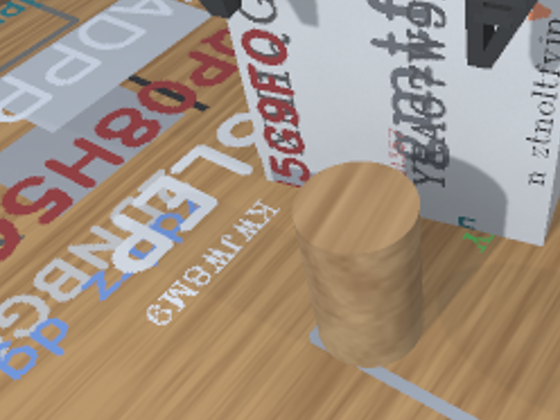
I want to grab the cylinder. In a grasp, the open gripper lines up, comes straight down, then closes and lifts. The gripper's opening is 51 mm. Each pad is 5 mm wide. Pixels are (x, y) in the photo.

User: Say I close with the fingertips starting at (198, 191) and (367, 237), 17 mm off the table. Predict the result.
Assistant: A finger hits the cylinder on the way in.
